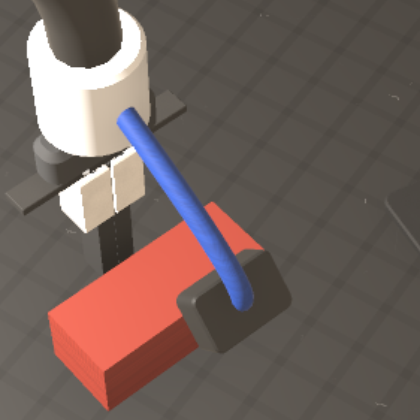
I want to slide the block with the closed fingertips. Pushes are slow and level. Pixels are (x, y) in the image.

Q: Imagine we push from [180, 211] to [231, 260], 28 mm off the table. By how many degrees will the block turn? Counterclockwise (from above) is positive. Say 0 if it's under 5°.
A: -28
